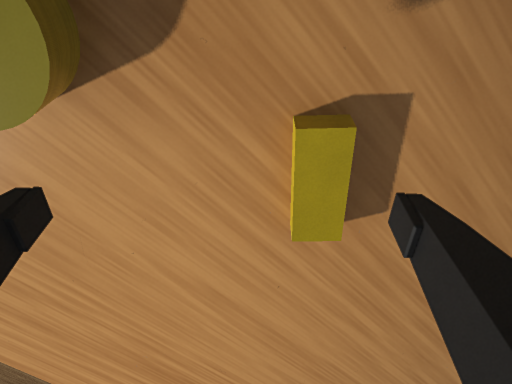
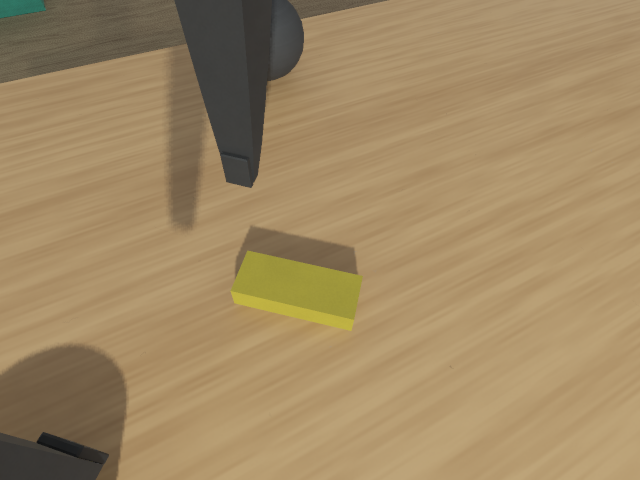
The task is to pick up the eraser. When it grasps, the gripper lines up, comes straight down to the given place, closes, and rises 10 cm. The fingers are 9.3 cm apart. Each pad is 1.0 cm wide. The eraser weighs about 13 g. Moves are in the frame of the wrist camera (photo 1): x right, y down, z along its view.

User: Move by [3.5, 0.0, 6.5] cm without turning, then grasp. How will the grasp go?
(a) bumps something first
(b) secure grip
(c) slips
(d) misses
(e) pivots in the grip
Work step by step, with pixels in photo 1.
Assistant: Open fingertips: [209, 197] and [415, 201]
Their height above the table: 0.4 cm
Way in: clear.
The fingers overlap it by 0.8 cm from their tips.
Width at the pads: 2.1 cm
Once gripped, the pads press on it head-on.
Weight: about 13 g
Center of mass: [318, 182], 1.0 cm horizontally from the middle of where it's gripped
The pads can hold that.
Answer: b

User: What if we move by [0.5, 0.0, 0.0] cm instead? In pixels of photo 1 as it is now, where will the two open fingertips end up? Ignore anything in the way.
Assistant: [67, 201] and [410, 207]

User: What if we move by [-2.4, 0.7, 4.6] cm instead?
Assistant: [54, 215] and [287, 219]
